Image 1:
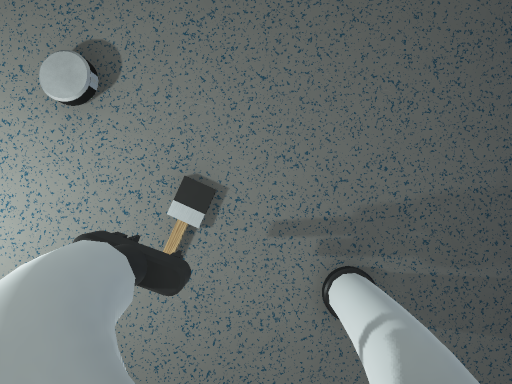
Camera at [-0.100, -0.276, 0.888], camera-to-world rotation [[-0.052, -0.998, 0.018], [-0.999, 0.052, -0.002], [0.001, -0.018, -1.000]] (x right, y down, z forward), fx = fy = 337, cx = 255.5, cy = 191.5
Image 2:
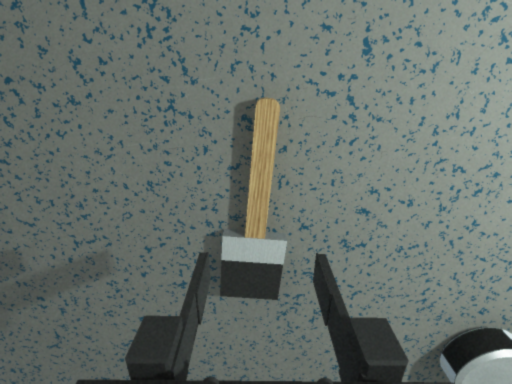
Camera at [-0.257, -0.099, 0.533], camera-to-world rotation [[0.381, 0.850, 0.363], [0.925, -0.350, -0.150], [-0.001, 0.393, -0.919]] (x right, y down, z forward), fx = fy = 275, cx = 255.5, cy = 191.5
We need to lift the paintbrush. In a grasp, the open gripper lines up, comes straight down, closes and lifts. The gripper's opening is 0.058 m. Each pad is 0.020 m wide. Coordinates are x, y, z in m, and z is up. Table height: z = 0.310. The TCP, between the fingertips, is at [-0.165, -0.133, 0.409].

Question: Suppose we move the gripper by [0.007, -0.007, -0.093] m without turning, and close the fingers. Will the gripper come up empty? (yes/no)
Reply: no
